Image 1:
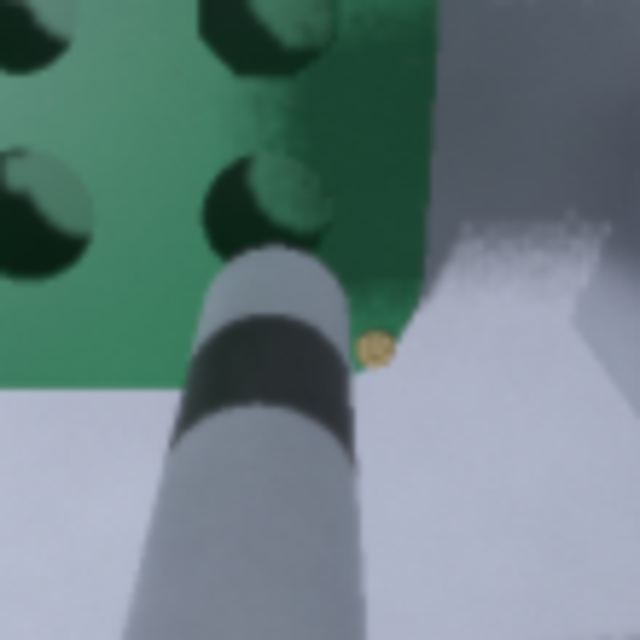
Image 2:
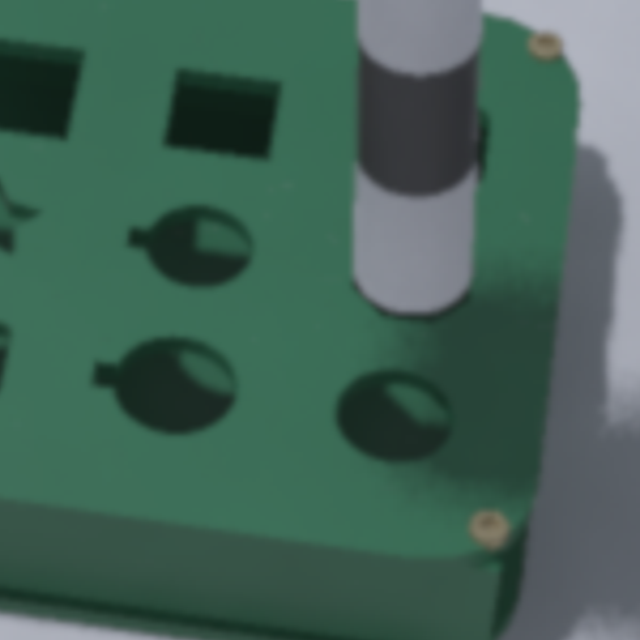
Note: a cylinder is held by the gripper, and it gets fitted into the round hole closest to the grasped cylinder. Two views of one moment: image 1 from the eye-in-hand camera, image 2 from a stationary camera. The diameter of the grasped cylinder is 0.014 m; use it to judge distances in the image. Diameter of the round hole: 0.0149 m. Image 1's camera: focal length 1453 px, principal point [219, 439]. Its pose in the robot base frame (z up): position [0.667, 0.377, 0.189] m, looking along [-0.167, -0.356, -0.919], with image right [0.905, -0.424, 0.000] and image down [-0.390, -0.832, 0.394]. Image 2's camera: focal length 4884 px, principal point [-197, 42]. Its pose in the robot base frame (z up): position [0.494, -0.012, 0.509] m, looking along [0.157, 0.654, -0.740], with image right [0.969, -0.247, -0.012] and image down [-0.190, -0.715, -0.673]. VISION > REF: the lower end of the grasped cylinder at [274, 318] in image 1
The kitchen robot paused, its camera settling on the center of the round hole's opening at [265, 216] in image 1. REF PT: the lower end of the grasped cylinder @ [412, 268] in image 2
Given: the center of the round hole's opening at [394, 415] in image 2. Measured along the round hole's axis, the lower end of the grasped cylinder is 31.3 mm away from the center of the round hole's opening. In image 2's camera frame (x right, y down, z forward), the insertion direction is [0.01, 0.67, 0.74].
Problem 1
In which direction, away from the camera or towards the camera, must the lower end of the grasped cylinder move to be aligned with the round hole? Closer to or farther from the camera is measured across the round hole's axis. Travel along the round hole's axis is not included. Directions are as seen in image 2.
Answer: away
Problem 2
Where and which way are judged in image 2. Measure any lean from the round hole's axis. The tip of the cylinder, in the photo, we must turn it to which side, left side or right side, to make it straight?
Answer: left
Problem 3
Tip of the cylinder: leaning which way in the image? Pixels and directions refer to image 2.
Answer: Right
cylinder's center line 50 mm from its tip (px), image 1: [253, 553]
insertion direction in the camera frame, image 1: [0.00, -0.39, 0.92]
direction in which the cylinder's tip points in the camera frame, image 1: [0.06, -0.38, 0.92]
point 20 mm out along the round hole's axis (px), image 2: [406, 315]
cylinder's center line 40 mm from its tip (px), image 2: [419, 38]
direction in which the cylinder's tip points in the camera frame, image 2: [0.07, 0.69, 0.72]
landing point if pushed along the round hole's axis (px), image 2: [392, 428]
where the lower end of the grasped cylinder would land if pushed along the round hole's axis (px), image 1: [265, 233]
